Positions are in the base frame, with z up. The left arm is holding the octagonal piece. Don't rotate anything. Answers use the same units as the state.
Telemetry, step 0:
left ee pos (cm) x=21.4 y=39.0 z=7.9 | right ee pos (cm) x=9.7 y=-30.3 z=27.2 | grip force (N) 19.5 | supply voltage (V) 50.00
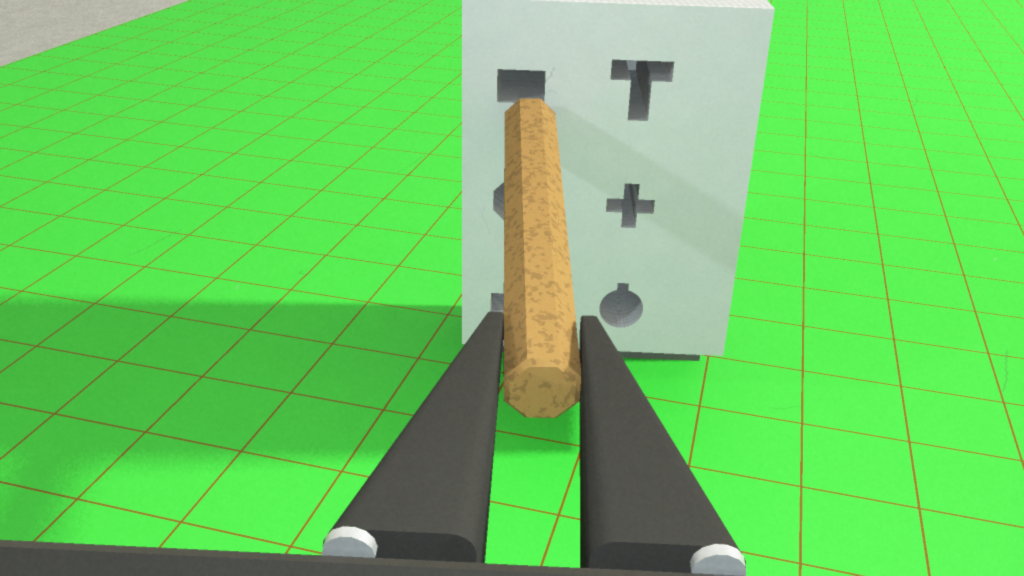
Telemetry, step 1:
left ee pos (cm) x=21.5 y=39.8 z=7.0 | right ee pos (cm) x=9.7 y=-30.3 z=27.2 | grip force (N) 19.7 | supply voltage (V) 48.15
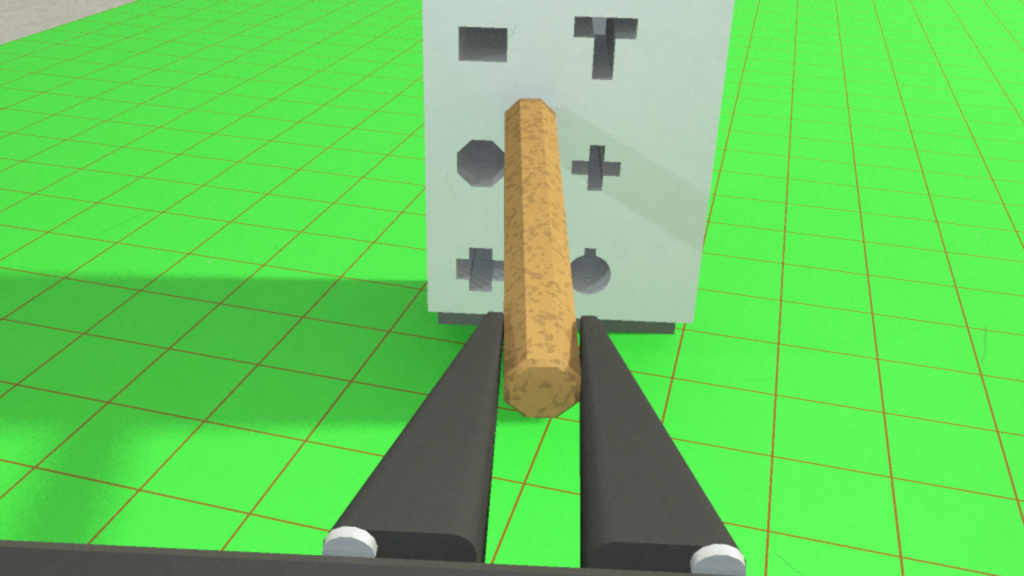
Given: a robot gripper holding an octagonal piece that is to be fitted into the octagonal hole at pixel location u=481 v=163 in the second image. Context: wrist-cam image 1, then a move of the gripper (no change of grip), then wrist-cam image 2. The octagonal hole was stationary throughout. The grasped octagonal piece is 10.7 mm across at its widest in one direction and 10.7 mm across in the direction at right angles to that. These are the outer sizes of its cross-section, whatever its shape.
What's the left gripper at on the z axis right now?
7.0 cm
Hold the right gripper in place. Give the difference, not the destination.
x=0.0 y=0.0 z=0.0
